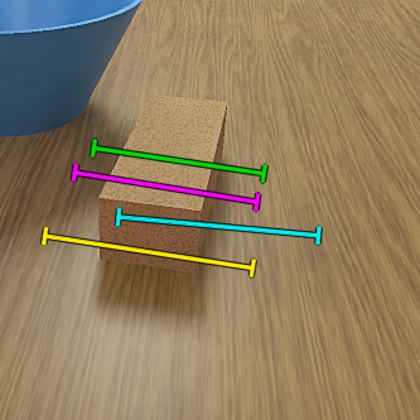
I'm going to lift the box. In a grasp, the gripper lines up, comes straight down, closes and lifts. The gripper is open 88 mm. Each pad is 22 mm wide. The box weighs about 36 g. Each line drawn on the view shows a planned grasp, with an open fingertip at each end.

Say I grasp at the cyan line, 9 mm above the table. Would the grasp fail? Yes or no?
Yes
